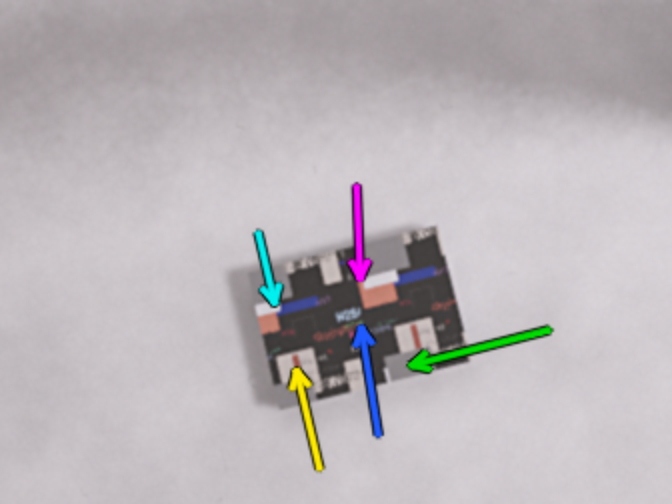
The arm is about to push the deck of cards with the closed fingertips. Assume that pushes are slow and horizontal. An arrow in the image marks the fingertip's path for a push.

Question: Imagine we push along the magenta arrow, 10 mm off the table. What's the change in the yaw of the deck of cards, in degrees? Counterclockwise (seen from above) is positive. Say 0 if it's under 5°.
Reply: 0
